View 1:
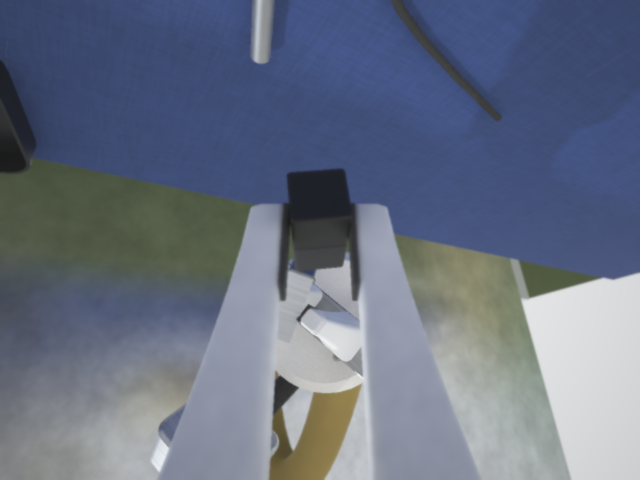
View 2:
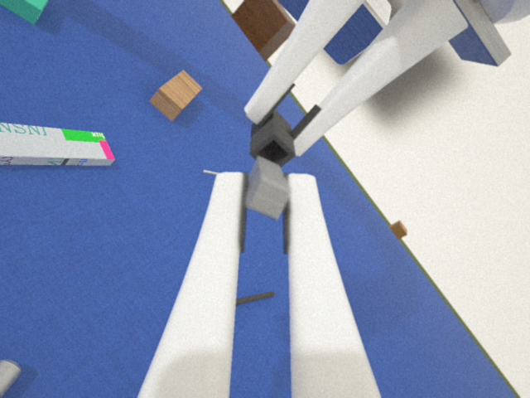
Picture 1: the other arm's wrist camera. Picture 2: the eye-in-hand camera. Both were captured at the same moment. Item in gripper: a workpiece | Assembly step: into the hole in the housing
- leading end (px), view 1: x=304, y=264
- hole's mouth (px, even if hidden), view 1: x=317, y=248
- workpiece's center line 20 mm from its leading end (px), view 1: x=291, y=306
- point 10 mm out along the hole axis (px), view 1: x=316, y=264
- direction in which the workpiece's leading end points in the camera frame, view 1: [0.24, -0.70, -0.68]
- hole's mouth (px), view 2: x=272, y=154
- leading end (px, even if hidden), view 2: x=263, y=170
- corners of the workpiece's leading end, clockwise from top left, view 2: x=258, y=157, x=277, y=166, x=268, y=183, x=250, y=175
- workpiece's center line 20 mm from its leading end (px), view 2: x=266, y=184
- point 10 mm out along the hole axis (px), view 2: x=273, y=170
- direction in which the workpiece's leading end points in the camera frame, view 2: [-0.03, -0.25, 0.97]
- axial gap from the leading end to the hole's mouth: 13 mm
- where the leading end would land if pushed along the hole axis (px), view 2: x=263, y=151
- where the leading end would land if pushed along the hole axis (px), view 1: x=304, y=244
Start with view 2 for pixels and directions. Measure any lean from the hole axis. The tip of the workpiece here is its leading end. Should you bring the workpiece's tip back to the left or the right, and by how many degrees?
The right, 2°
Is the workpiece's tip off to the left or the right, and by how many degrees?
The left, 2°
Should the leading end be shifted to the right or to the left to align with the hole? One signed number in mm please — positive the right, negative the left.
3
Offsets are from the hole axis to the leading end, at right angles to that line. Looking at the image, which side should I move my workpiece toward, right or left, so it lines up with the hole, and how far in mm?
Right, 3 mm
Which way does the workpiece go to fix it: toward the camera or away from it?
Away from the camera, 2 mm.
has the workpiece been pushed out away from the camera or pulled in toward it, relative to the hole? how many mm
pulled in toward the camera, 2 mm
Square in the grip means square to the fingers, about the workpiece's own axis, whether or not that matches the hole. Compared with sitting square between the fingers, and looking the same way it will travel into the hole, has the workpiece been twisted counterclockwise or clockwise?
clockwise
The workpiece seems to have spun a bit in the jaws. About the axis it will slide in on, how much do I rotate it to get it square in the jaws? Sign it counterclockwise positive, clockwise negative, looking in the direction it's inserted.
24°
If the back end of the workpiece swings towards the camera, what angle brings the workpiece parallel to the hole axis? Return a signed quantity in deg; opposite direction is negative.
-22
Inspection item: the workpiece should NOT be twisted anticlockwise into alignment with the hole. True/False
True
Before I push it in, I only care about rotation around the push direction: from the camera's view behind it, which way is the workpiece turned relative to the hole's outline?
Counterclockwise
